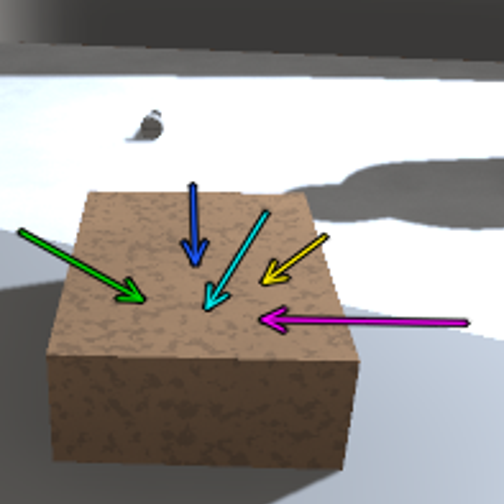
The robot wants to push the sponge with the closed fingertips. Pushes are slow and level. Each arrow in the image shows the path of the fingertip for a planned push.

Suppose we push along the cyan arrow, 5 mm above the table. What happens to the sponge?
It slides along with almost no turn.
